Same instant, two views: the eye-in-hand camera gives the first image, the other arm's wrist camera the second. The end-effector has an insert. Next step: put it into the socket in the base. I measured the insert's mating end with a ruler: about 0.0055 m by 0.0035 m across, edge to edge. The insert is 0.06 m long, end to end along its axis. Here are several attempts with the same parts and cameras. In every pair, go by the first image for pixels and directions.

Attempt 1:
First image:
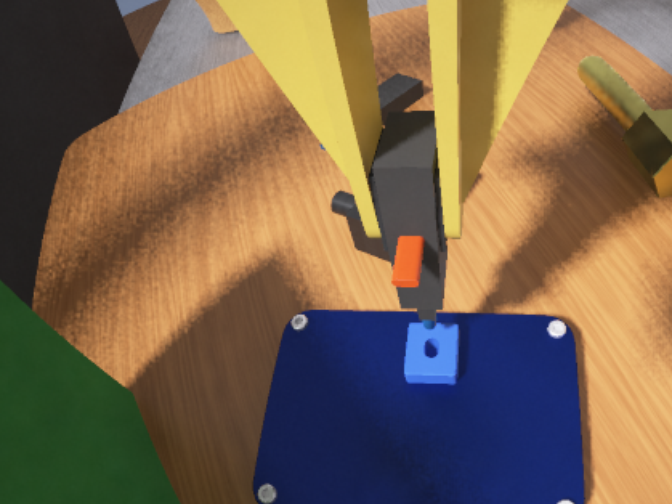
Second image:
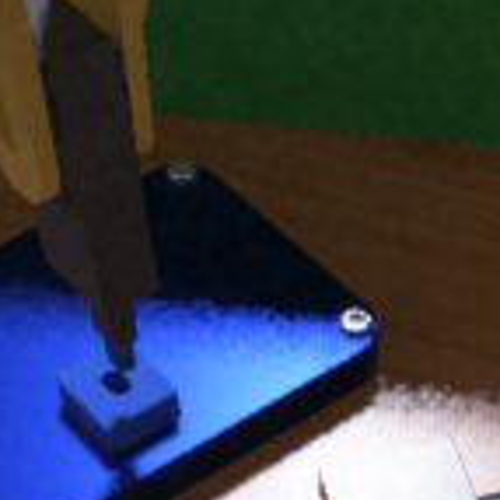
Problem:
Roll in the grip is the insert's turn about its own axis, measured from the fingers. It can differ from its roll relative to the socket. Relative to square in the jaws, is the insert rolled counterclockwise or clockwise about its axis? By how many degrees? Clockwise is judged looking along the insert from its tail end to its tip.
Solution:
0°
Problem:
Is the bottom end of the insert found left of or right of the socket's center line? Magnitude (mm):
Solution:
right, 0.7 mm

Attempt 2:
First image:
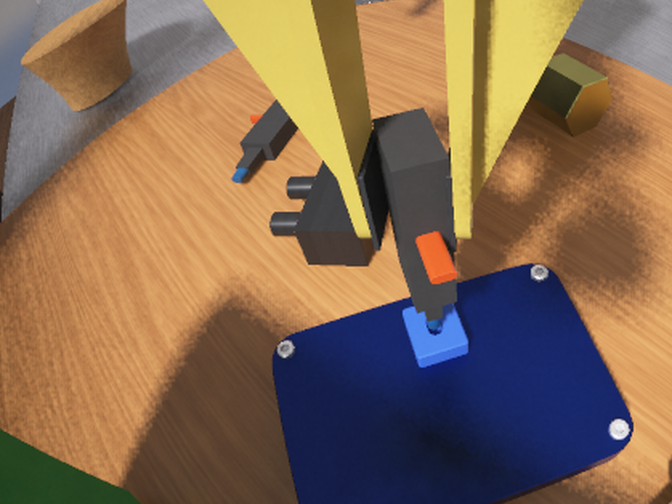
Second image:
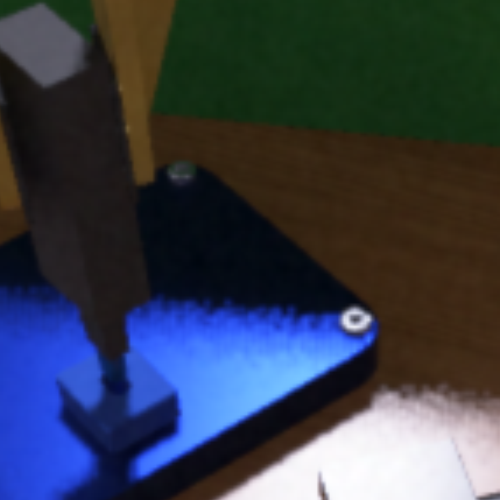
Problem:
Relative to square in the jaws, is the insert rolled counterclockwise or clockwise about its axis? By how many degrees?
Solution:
counterclockwise, 21°
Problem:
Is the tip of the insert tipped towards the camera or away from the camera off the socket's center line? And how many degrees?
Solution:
0°
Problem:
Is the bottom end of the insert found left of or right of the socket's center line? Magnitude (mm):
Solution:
left, 0.2 mm

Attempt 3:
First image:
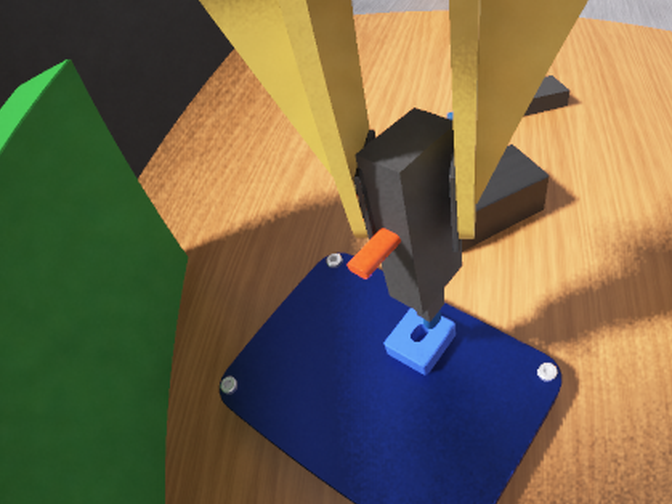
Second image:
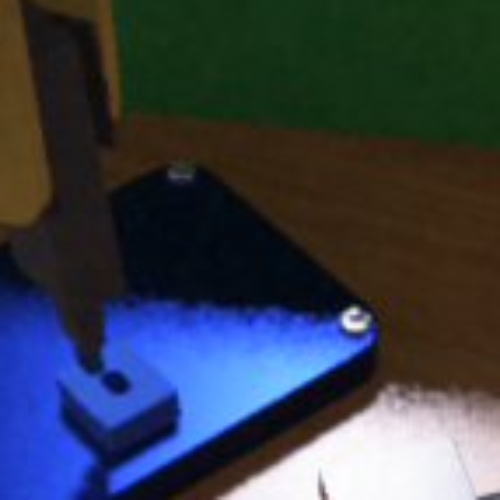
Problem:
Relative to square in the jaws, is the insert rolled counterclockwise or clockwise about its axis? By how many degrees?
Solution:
clockwise, 31°
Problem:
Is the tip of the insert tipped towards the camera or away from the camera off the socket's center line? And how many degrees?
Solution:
0°
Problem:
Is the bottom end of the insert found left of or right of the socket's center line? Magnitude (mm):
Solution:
right, 4.1 mm

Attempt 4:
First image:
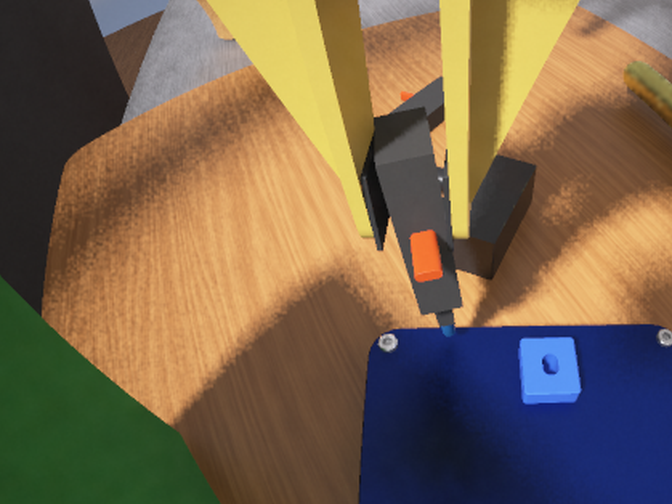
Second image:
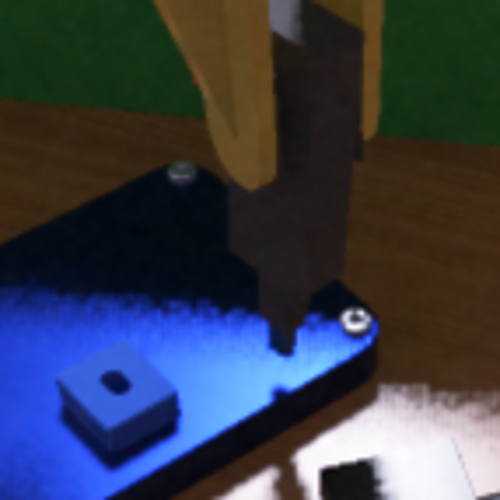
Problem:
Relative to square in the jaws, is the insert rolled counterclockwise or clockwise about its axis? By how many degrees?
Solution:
counterclockwise, 12°
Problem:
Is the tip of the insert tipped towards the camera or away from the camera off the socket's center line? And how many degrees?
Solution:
towards, 1°
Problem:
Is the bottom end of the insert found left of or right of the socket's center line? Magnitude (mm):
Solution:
left, 27.1 mm
